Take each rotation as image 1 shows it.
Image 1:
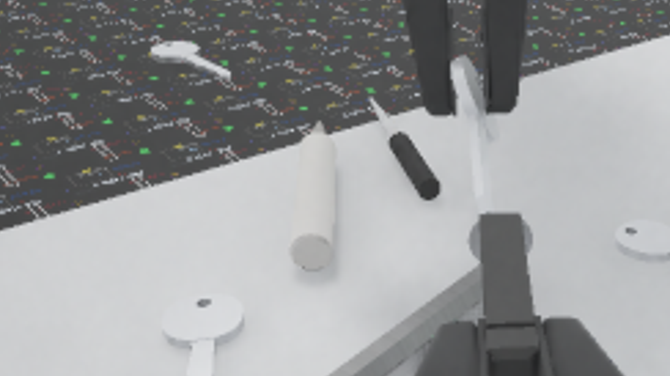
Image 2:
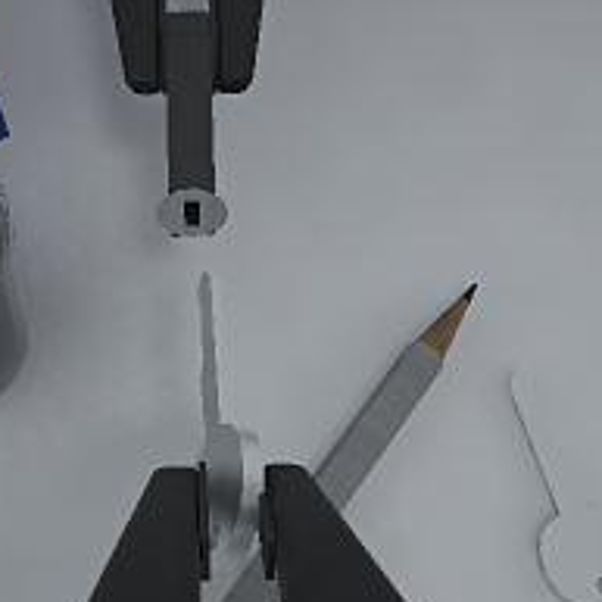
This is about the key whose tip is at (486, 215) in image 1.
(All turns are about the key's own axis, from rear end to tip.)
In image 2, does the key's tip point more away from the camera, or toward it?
away
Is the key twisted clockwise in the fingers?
no
